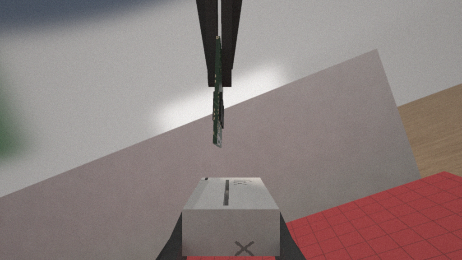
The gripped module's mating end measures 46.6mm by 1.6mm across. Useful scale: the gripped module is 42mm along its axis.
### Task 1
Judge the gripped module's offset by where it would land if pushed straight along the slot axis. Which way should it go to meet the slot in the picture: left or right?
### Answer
Right
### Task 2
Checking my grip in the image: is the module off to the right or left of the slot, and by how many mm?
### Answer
Left, 4.0 mm
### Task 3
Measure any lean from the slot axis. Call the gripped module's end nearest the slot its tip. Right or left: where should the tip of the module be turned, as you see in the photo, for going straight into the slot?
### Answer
right
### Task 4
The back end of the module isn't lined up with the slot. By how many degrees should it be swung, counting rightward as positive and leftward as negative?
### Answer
-2°
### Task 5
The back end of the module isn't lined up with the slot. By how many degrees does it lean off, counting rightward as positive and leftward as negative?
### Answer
+2°
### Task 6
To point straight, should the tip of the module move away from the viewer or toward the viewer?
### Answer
away
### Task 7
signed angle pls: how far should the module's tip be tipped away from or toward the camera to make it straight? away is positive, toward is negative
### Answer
+6°
